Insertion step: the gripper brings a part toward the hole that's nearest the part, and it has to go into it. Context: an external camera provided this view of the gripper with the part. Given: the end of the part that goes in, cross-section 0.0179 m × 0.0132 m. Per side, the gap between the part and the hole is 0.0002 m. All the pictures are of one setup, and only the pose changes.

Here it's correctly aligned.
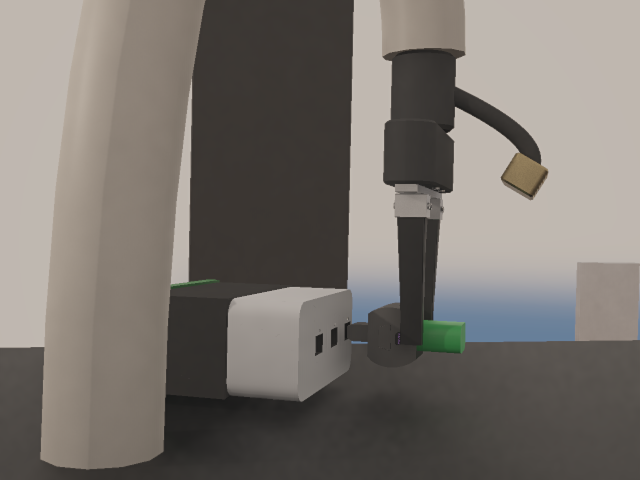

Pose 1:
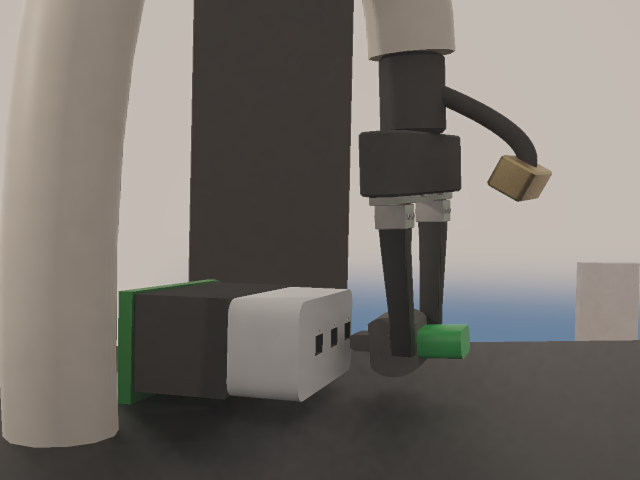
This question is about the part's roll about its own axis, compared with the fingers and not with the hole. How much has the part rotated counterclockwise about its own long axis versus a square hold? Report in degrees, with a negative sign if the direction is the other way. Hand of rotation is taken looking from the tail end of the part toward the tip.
0
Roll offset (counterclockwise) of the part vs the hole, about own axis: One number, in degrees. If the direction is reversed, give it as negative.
5
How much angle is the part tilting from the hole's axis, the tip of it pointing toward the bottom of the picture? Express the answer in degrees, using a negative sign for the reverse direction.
3
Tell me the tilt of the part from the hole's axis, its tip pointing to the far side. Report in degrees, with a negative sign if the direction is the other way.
5
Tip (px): (352, 340)
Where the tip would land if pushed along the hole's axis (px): (347, 340)
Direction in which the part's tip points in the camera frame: [-0.93, 0.04, 0.36]

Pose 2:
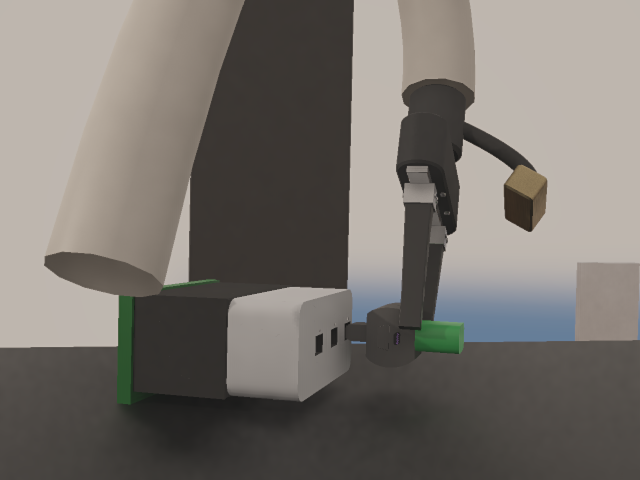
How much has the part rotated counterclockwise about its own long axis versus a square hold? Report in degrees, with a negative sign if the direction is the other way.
24
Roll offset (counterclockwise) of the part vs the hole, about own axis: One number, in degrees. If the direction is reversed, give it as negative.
0
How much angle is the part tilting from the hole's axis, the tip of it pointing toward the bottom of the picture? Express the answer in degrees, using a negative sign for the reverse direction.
0
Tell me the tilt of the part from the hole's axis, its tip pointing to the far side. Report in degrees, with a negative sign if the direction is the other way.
0
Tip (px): (347, 330)
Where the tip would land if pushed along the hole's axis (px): (347, 330)
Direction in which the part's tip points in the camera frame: [-0.96, -0.03, 0.28]

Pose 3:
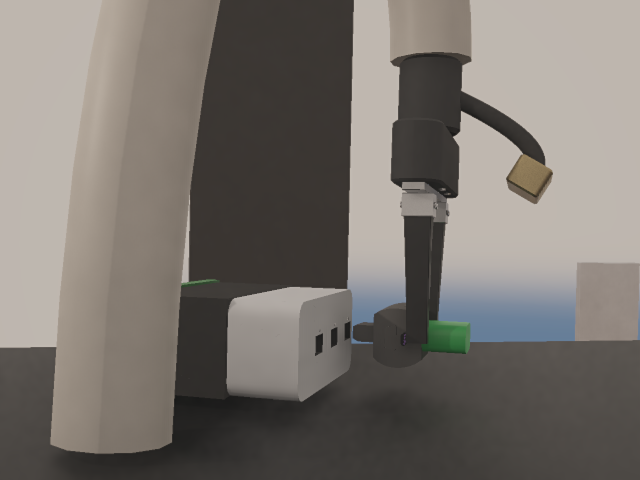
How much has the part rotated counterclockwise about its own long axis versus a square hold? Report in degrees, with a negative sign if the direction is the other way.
4
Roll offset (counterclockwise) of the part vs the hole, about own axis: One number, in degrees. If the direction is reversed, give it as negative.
1
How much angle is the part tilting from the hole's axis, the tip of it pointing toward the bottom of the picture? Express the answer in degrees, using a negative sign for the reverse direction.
0
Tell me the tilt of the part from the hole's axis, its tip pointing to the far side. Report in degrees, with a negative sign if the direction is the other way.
0
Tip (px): (354, 331)
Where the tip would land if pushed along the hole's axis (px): (349, 330)
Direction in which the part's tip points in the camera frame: [-0.96, -0.03, 0.28]

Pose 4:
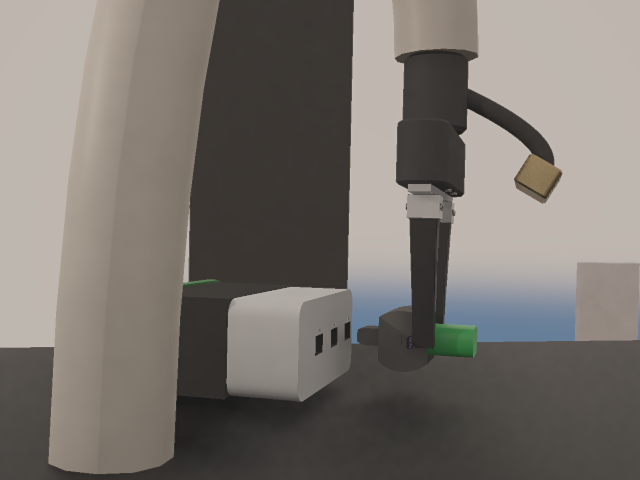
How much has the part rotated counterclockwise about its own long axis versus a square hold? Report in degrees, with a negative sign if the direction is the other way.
1
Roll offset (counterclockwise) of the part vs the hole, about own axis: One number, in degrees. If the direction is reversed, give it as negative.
0
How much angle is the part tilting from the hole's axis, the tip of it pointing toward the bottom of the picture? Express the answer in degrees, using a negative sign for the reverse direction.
0
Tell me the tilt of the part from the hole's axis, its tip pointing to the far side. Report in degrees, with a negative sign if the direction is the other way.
0
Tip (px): (359, 334)
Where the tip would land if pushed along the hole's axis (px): (345, 333)
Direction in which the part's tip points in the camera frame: [-0.96, -0.03, 0.28]

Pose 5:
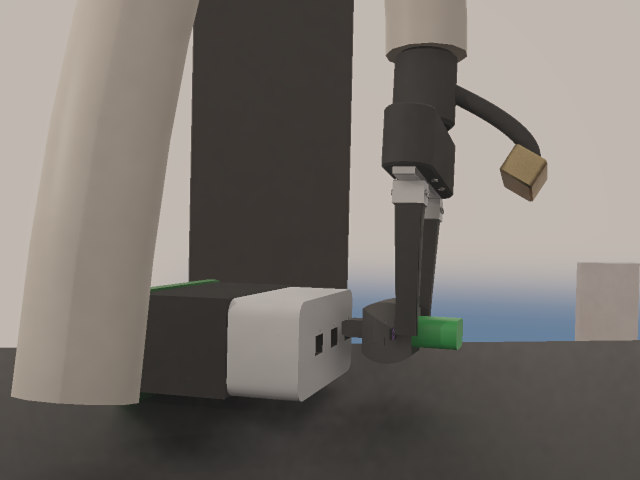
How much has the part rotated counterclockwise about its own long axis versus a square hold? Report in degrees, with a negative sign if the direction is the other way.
7
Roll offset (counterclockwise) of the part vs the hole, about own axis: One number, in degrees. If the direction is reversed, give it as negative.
0
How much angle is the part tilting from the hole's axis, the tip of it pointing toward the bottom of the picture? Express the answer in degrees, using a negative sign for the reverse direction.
0
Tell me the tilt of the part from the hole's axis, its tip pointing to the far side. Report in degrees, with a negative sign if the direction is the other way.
1
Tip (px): (343, 326)
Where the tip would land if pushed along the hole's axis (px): (343, 326)
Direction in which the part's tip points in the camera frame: [-0.95, -0.03, 0.30]
